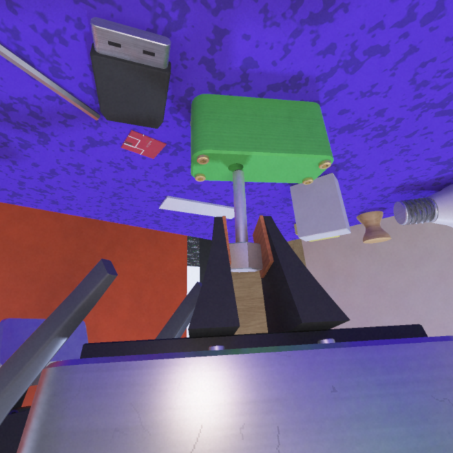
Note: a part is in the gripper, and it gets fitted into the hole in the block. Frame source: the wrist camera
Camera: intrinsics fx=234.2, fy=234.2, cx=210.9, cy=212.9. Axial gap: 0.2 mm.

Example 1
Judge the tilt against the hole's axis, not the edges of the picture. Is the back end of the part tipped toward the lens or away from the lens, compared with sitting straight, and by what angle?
Away from the lens, 2°
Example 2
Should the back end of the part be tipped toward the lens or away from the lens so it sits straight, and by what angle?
Toward the lens, 2°
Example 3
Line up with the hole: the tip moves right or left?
Left
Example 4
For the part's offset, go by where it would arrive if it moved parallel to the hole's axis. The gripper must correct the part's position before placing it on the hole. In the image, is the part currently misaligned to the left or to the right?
To the right
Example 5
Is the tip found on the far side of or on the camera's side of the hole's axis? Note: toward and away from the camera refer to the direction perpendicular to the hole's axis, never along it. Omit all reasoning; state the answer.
Far side
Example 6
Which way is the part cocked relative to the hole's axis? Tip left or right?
Right
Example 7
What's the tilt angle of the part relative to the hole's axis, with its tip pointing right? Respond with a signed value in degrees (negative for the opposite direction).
2
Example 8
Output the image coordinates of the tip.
[238, 171]
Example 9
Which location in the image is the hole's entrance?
[235, 167]
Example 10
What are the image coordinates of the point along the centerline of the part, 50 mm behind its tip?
[243, 264]
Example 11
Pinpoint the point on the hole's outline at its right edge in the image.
[243, 166]
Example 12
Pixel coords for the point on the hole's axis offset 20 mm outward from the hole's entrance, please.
[238, 202]
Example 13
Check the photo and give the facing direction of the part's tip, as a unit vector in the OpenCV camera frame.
[-0.01, -0.95, 0.32]
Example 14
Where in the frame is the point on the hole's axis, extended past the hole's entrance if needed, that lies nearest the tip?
[235, 167]
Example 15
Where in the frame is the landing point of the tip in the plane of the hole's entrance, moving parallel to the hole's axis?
[238, 170]
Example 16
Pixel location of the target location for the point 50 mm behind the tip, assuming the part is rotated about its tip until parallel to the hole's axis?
[245, 264]
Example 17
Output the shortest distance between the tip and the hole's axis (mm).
3.8 mm
